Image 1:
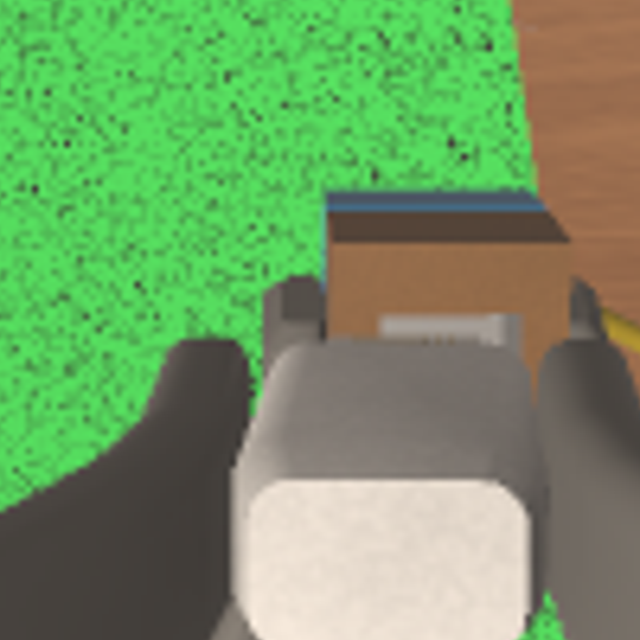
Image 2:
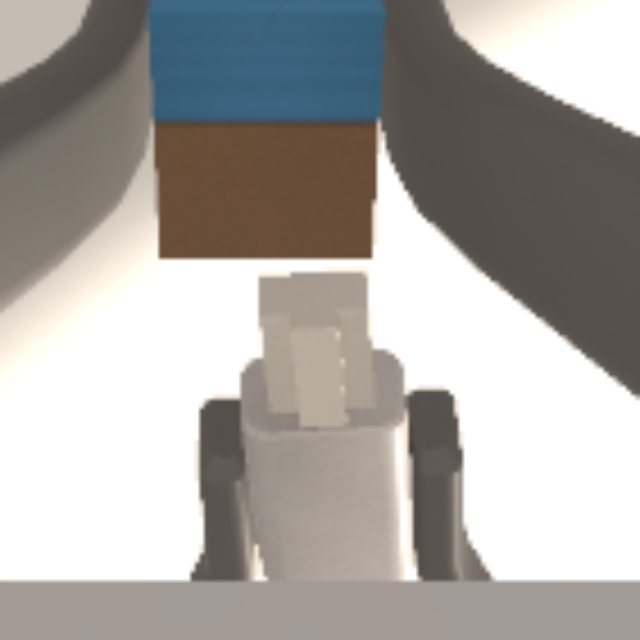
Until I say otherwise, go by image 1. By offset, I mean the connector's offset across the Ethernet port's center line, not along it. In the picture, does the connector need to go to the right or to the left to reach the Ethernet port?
It needs to go to the right.

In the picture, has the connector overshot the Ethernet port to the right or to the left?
It has overshot to the left.

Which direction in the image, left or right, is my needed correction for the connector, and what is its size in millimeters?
Right, 5.0 mm

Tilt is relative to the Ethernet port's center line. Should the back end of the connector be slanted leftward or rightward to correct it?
It should be slanted rightward.

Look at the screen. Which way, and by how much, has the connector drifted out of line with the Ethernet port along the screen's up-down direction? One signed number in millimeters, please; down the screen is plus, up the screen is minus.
-2.1 mm
